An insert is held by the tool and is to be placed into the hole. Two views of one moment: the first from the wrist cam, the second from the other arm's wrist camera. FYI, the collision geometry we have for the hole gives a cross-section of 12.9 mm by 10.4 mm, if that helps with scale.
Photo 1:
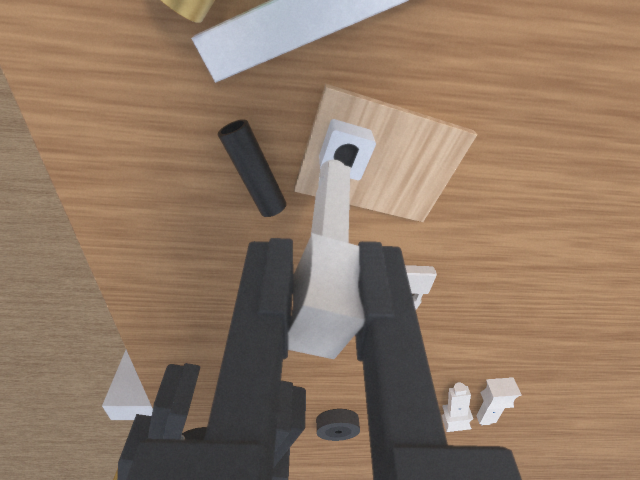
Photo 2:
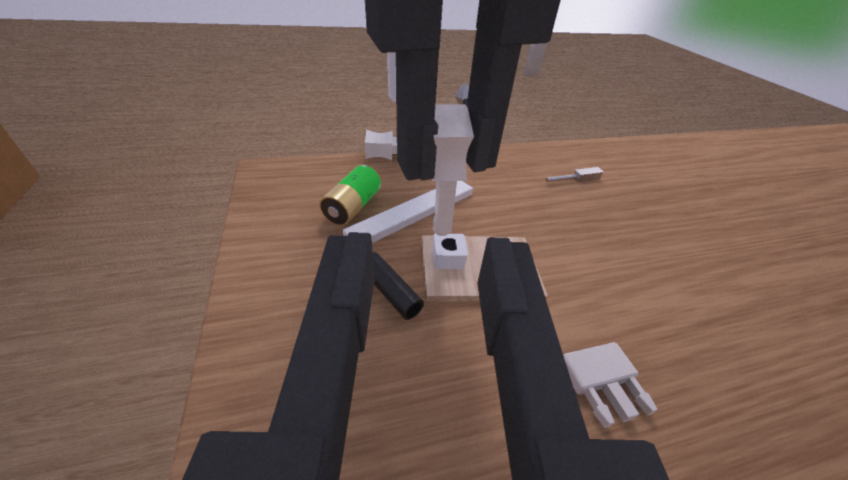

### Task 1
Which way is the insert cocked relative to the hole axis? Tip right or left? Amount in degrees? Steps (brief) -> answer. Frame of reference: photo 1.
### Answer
Tip at (333, 170)
50 mm back along its center line: (326, 258)
If it were straight, that would be at (343, 246)
The difference has a component of 19.9 px left
At about 2.99 px/mm, that's 19.9 / 2.99 = 6.7 mm
Its back end leans asin(6.7 / 50) = 8° that way, so its tip points right
=> right, 8°

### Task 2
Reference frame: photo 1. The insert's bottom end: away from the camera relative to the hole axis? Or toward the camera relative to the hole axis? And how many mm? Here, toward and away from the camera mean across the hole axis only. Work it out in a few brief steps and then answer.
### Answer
Photo 1: tip at (333, 170), hole at (347, 156)
Photo 2: tip at (442, 229), hole at (450, 244)
Let g be the gap along the axis, d the offset away from photo 1's camera, and s the offset to the right in photo 1
s ≈ -7.2 mm
In photo 1 it looks 4.3 mm out along the axis: 0.47 g + 0.88 d + 0.04 s = 4.3
In photo 2 it looks 8.3 mm out along the axis: 0.74 g - 0.51 d + 0.45 s = 8.3
Solving: g = 14.0 mm, d = -2.3 mm
=> toward, 2.3 mm

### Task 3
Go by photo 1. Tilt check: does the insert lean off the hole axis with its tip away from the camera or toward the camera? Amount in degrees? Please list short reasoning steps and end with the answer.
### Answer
Tip at (333, 170)
50 mm back along its center line: (326, 258)
If it were straight, that would be at (343, 246)
The difference has a component of 10.8 px away from the camera
At about 2.22 px/mm, that's 10.8 / 2.22 = 4.9 mm
Its back end leans asin(4.9 / 50) = 6° that way, so its tip points toward the camera
=> toward, 6°
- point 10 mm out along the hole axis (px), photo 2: (452, 233)
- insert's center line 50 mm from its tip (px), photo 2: (447, 168)
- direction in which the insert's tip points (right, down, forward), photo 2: [-0.01, 0.62, 0.78]
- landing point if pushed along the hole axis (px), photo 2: (439, 245)
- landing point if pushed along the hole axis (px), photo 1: (331, 155)
